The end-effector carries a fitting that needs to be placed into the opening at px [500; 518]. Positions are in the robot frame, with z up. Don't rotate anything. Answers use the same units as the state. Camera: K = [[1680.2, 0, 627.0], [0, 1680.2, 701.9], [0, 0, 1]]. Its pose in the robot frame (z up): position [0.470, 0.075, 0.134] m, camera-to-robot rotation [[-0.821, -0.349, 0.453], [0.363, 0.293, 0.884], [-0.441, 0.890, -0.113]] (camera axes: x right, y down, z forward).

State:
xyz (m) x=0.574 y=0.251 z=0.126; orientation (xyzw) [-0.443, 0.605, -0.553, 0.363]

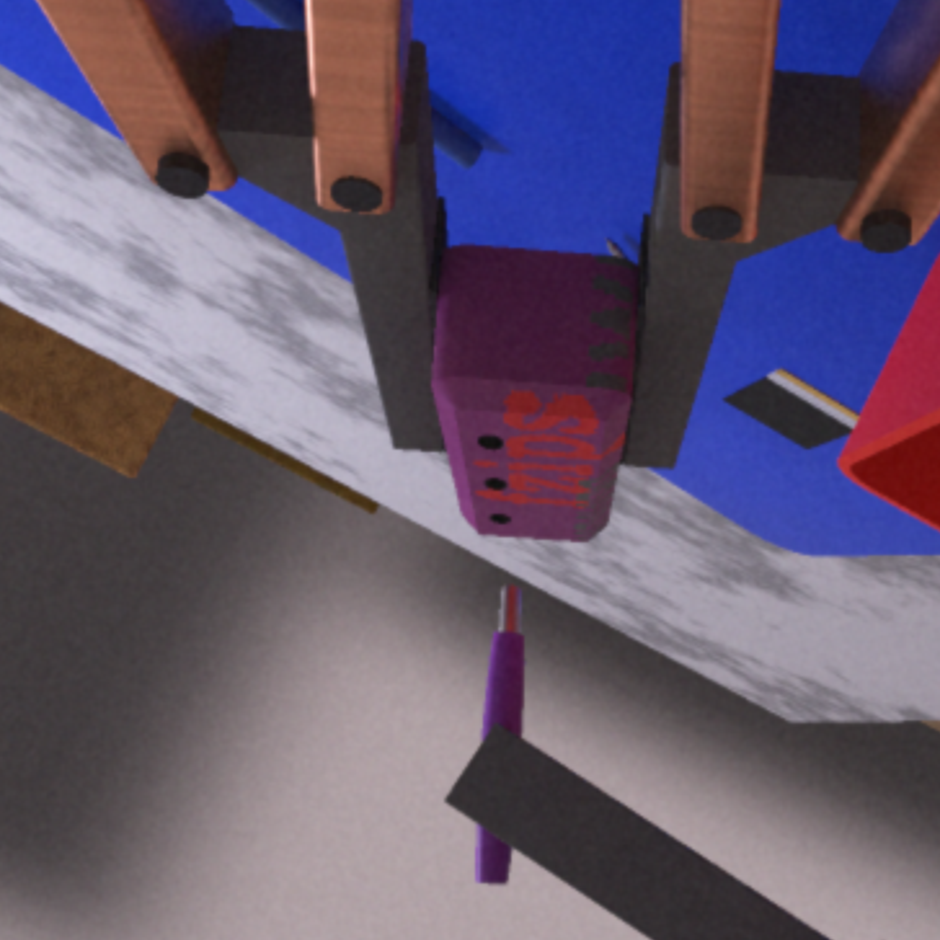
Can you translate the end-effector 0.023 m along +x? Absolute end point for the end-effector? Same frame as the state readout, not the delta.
x=0.597 y=0.251 z=0.126
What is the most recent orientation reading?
[-0.443, 0.605, -0.553, 0.363]
